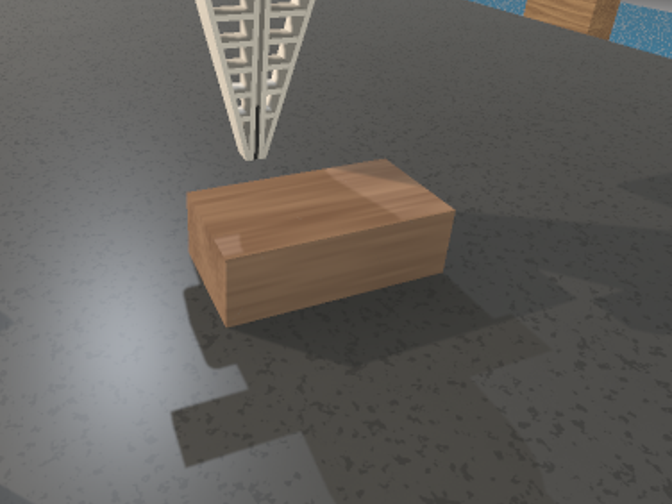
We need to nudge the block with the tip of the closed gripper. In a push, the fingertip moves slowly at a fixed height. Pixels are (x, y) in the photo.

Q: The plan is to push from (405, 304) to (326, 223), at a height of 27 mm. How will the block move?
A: It slides along with almost no turn.
